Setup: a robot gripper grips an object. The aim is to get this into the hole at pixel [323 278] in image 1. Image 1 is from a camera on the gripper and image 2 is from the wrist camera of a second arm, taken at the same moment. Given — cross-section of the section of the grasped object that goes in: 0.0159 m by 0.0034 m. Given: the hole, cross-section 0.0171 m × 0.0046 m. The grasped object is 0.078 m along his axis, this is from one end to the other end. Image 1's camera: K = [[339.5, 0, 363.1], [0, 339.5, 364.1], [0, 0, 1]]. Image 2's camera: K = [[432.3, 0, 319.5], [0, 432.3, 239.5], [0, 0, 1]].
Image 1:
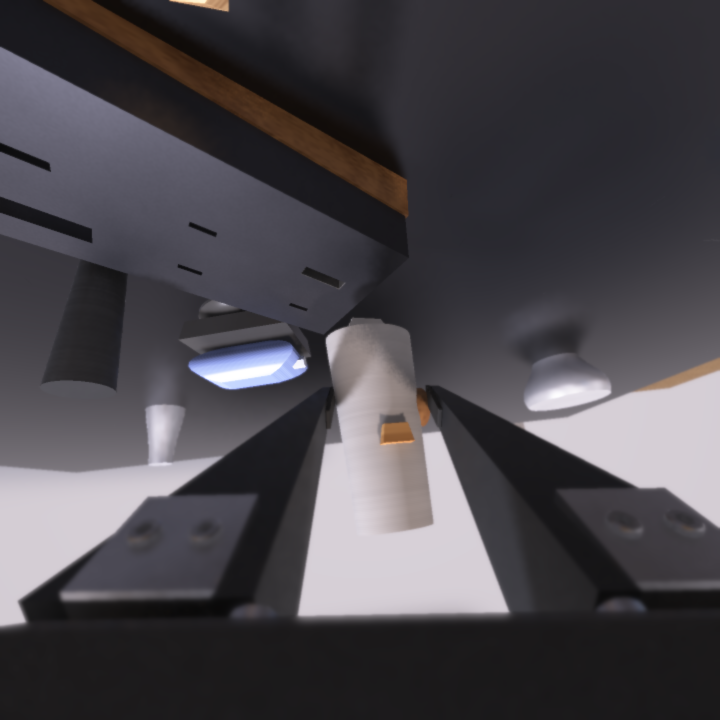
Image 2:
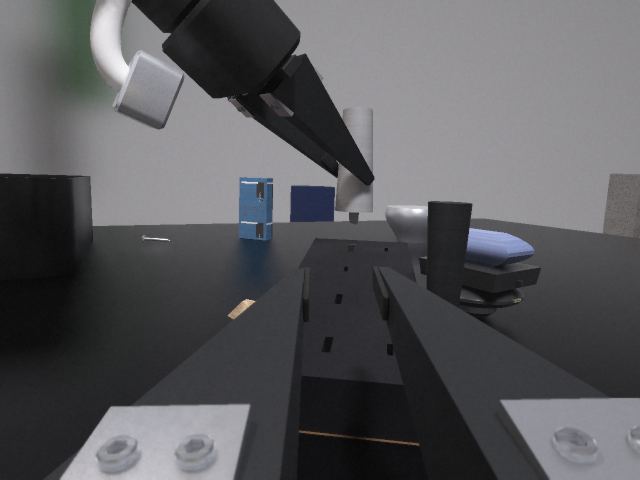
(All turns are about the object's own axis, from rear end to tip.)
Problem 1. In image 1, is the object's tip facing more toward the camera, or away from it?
away
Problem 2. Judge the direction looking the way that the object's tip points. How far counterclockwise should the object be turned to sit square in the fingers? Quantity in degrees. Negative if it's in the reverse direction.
18.3
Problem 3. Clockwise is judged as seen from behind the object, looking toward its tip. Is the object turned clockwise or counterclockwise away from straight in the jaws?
clockwise
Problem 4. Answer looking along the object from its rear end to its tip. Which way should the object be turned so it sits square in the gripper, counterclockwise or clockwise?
counterclockwise
